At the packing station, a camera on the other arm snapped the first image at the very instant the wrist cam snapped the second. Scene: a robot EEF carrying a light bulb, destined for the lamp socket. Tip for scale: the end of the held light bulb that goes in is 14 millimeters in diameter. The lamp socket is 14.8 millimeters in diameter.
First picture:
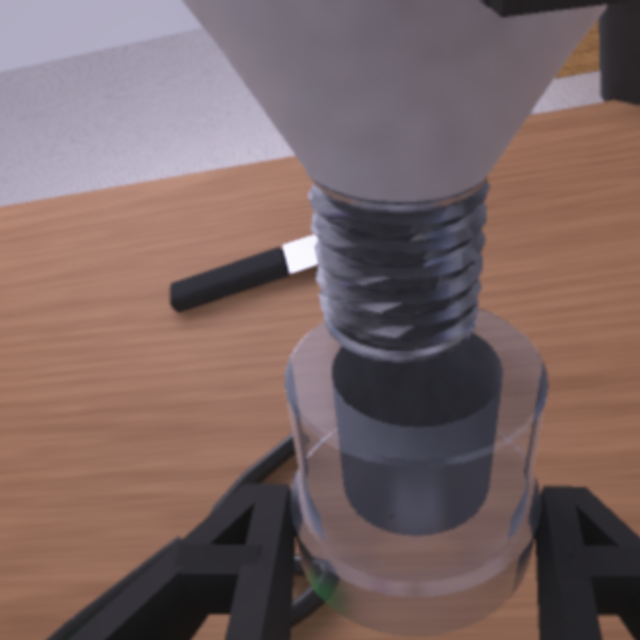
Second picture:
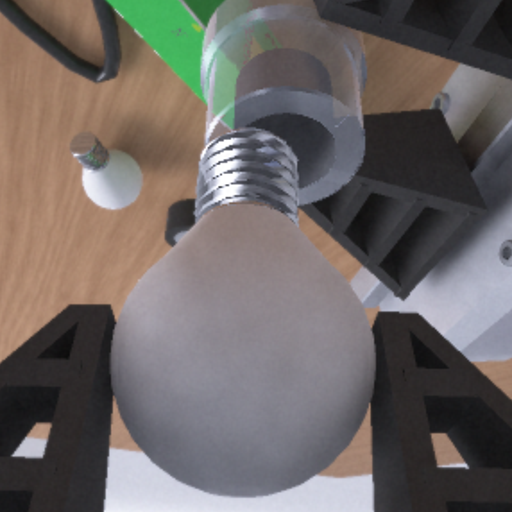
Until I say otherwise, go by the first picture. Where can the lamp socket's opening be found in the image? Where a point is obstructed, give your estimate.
(417, 368)
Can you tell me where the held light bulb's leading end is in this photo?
(400, 317)
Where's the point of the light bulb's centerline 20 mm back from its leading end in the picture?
(397, 66)
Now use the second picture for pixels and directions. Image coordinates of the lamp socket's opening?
(284, 154)
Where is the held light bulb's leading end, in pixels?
(248, 163)
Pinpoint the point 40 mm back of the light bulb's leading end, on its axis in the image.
(241, 432)
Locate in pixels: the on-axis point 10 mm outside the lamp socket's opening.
(285, 207)
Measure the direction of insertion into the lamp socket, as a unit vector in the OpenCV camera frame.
[0.02, -0.83, 0.55]
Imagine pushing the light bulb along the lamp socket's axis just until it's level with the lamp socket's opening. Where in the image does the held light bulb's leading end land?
(248, 154)
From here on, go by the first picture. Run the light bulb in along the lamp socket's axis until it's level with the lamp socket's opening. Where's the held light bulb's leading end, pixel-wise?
(400, 334)
